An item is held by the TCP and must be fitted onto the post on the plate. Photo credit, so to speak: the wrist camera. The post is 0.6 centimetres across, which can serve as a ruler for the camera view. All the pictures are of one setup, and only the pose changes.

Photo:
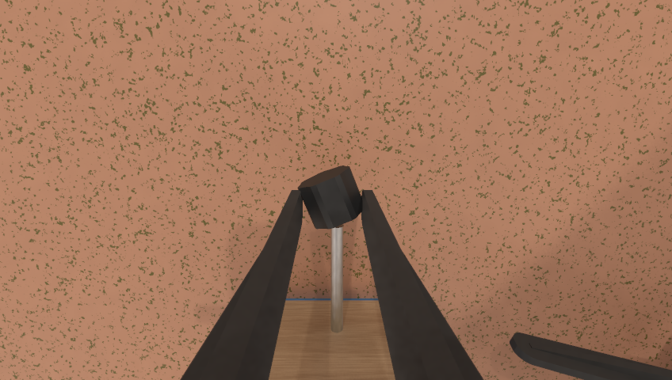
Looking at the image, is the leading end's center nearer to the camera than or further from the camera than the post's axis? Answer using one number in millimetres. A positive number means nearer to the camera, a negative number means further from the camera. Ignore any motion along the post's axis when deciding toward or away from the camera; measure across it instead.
0.3
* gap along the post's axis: 4.5 mm

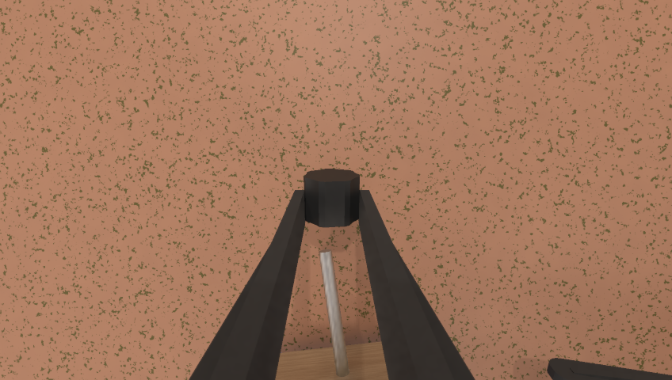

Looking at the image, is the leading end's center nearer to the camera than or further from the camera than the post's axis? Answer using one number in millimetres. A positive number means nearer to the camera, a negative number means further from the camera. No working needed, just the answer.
-3.3
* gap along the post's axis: 14.1 mm

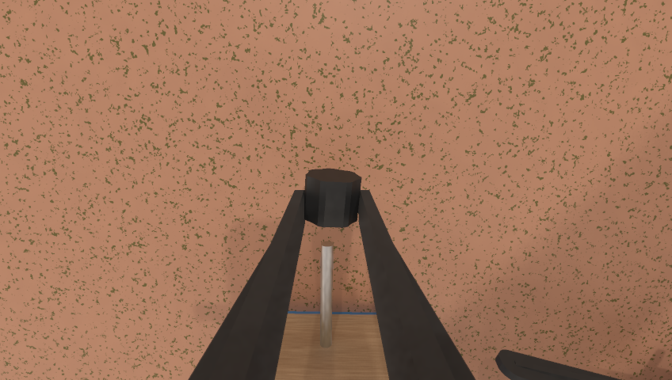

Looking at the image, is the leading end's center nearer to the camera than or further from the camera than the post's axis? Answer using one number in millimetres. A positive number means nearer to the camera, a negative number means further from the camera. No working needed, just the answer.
0.3
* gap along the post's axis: 13.4 mm

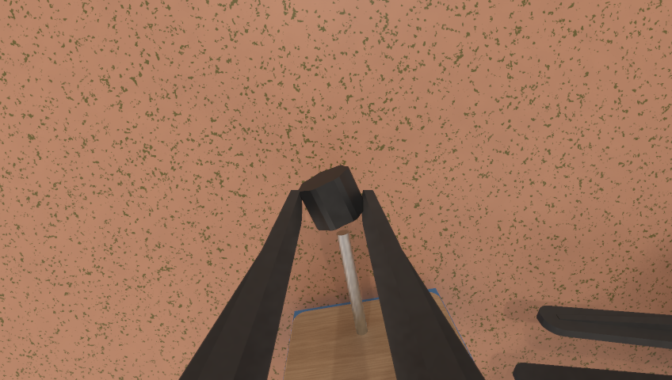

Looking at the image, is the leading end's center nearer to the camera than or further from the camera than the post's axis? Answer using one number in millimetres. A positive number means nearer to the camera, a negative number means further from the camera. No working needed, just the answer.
2.1
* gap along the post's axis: 8.9 mm

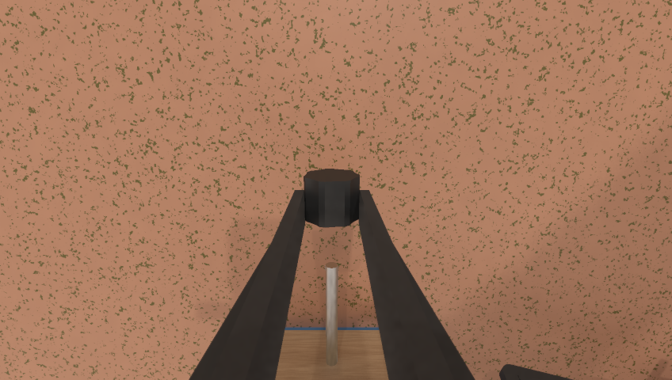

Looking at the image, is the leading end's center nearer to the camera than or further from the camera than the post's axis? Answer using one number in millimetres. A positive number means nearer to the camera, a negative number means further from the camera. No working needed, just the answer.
0.0
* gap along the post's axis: 24.4 mm

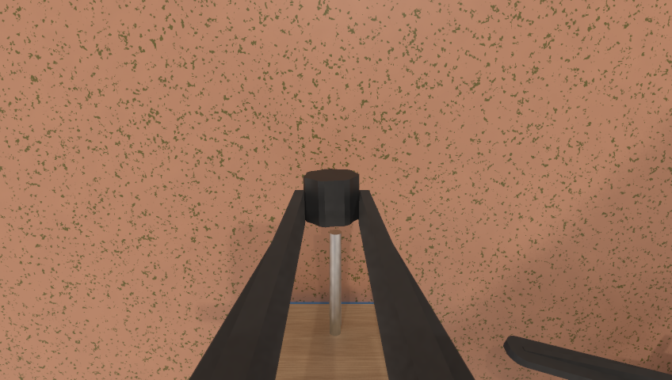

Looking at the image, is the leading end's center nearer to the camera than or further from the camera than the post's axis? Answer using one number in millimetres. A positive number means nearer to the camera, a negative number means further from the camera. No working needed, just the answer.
3.7
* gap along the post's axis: 8.9 mm

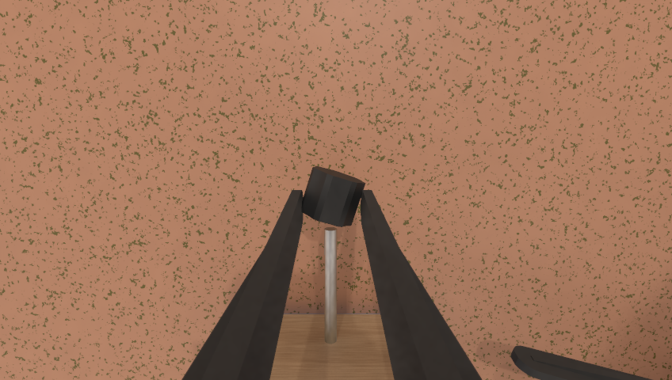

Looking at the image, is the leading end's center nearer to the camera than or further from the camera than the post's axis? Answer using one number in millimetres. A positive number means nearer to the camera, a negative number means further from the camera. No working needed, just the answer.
1.8
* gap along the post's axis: 6.4 mm

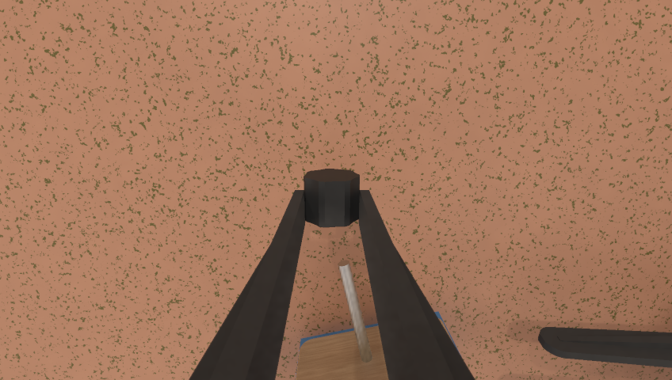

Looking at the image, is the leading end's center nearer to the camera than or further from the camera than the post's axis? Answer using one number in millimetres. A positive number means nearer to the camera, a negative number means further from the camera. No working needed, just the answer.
5.0
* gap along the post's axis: 26.1 mm
